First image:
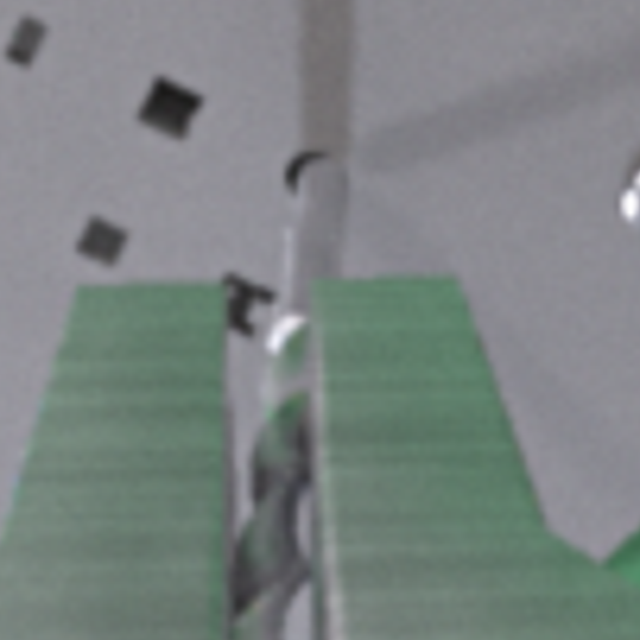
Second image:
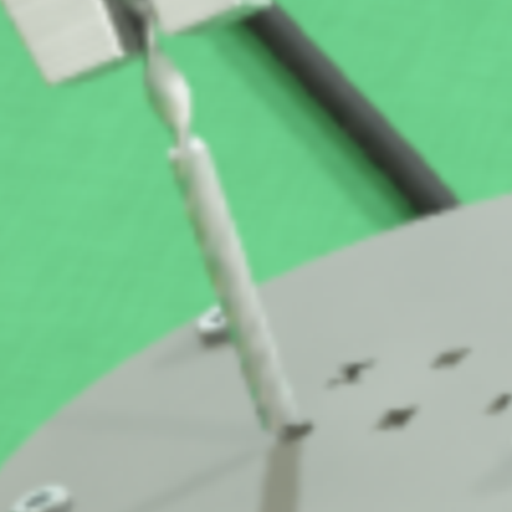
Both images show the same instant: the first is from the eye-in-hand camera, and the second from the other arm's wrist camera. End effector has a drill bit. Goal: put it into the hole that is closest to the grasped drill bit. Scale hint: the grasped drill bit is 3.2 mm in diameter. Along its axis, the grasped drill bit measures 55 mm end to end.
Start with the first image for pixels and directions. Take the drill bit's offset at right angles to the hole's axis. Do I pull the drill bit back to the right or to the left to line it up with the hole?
left
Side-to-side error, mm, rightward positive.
1 mm
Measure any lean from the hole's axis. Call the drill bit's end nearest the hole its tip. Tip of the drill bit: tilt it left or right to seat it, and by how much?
Left by 3°
